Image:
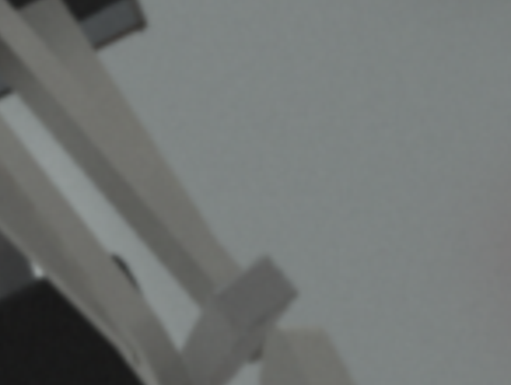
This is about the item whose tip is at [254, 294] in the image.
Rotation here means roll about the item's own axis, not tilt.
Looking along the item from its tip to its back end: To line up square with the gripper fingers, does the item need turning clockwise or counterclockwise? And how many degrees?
10° clockwise
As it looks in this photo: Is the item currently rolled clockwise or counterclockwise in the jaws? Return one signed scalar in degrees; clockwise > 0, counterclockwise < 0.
-10
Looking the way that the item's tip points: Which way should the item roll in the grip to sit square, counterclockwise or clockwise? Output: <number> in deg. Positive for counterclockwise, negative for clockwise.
+10
